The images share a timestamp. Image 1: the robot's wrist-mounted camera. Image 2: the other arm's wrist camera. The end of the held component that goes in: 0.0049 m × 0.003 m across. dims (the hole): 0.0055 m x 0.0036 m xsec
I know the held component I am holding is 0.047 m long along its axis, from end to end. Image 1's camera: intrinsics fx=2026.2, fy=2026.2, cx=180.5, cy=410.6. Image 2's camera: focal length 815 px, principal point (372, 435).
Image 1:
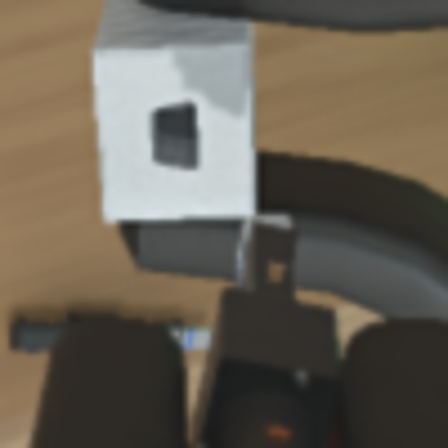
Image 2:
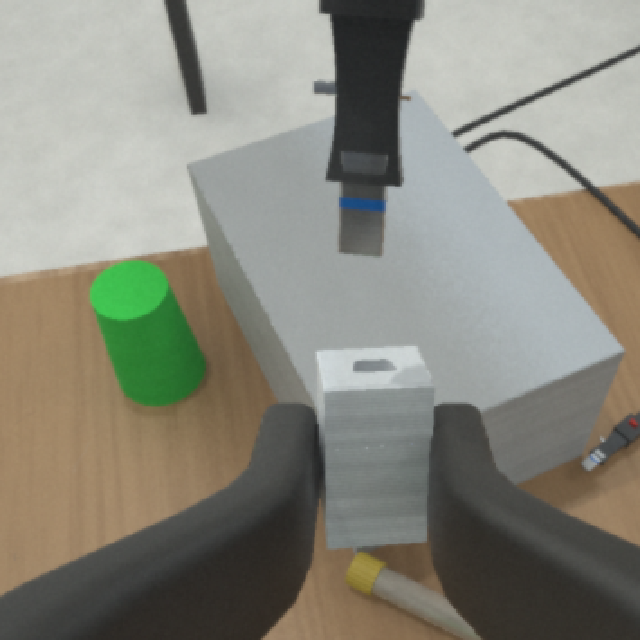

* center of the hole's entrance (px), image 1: (174, 136)
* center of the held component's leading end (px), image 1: (262, 244)
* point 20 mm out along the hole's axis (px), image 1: (162, 231)
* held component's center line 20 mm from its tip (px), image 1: (262, 352)
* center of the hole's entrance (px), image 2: (373, 365)
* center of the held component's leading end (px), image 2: (361, 251)
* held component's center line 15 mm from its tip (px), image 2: (368, 103)
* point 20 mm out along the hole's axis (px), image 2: (375, 206)
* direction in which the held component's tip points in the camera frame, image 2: [-0.05, 0.86, 0.50]
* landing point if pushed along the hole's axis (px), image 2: (360, 390)
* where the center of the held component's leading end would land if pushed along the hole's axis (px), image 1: (262, 163)
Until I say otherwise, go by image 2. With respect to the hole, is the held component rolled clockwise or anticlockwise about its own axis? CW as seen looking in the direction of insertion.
clockwise
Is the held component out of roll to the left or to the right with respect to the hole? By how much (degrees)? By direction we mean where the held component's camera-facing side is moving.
15 deg left
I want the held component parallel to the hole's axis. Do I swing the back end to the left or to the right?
left
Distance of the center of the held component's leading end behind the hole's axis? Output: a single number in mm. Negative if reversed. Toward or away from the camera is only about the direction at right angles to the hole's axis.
-7
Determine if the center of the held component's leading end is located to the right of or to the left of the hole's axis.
left
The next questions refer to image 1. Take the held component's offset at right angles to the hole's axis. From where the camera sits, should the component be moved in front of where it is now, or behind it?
in front
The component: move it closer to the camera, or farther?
Closer
